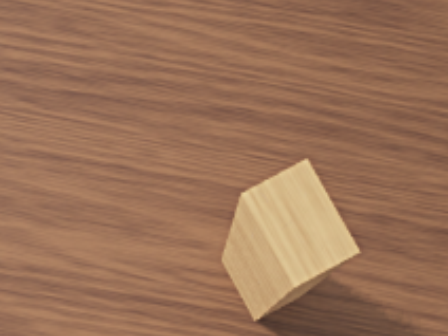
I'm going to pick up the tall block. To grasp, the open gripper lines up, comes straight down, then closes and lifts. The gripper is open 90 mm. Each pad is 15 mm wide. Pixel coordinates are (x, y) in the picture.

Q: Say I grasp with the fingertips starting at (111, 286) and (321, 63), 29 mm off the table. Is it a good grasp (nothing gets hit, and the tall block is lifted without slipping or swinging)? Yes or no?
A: No
